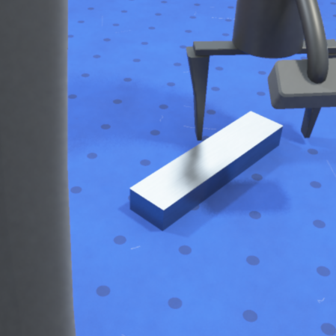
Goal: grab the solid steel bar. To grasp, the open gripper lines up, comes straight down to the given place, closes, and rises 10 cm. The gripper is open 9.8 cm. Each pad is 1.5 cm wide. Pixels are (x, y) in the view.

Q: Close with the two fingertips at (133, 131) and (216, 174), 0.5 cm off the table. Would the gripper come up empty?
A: Yes
